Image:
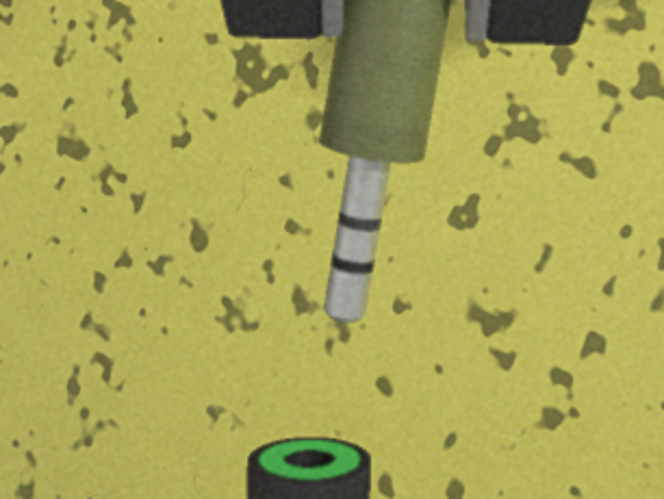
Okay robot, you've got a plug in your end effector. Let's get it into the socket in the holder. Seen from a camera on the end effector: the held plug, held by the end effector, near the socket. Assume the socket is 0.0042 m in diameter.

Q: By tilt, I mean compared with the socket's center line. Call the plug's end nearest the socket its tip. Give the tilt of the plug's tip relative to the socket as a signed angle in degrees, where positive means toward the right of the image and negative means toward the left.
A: -8°
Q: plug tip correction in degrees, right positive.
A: 8
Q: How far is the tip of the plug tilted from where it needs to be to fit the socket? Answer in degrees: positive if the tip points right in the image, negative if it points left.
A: -8°
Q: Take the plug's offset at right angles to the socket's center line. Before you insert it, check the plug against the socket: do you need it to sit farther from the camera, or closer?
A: Closer
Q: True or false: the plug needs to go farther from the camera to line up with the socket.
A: False
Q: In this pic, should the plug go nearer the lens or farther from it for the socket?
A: Nearer
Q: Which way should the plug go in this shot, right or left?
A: It should go left.
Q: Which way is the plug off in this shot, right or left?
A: It's off to the right.
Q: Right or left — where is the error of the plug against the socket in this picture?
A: Right
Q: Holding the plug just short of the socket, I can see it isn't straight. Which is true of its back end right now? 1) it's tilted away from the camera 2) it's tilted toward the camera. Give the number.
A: 2
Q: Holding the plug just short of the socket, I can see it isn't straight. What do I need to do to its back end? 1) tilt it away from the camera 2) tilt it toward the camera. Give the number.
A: 1
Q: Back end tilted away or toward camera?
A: toward
